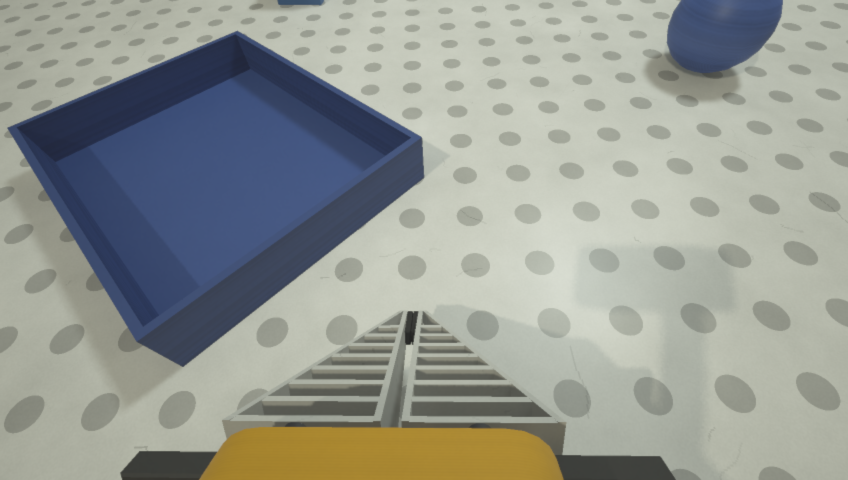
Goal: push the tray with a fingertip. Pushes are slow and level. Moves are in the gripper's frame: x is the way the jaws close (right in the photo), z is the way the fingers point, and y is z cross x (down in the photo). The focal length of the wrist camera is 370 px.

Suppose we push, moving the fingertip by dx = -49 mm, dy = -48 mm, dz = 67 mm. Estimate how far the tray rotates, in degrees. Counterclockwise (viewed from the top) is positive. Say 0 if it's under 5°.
7

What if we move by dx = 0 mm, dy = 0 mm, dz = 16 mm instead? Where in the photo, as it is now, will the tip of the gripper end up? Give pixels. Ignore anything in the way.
(415, 297)
